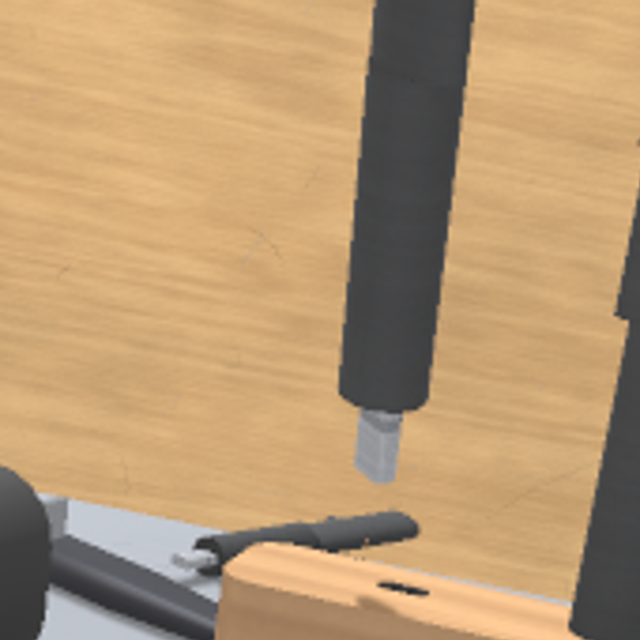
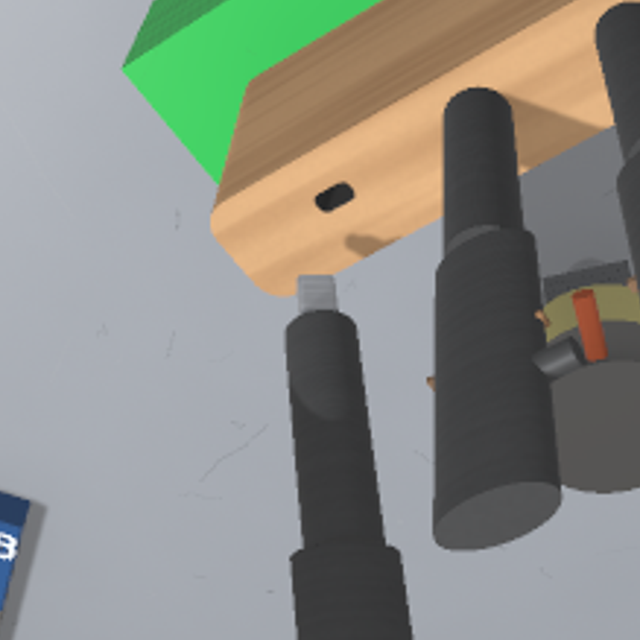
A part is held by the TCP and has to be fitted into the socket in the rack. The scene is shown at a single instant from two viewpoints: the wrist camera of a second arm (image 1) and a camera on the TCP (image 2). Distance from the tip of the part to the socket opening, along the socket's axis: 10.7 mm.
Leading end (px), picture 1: (374, 473)
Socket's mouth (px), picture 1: (403, 588)
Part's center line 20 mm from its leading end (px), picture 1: (397, 259)
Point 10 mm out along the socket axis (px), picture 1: (420, 483)
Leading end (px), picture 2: (315, 280)
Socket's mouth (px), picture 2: (334, 197)
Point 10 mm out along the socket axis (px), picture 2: (328, 245)
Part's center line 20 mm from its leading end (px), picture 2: (330, 423)
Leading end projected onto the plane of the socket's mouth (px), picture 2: (322, 228)
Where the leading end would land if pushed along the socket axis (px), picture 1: (356, 586)

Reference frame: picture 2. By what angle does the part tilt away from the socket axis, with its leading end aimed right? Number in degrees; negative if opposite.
-10

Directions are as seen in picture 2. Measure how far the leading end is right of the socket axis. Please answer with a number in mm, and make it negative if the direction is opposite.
-1

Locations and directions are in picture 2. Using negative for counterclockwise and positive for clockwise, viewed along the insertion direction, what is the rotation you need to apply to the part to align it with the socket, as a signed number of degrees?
-41°

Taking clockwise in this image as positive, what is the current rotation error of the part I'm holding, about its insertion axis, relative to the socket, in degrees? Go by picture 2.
+41°

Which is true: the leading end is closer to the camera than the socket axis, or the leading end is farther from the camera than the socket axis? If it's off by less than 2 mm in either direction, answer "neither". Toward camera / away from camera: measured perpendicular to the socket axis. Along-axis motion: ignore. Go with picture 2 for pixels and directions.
Farther

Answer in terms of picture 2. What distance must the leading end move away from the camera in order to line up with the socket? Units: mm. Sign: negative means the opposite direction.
-5

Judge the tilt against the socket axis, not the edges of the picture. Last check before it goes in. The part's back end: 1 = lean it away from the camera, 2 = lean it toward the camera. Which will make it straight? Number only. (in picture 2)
2

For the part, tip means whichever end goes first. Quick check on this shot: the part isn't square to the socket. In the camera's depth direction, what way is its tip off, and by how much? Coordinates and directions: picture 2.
Toward the camera, 11°
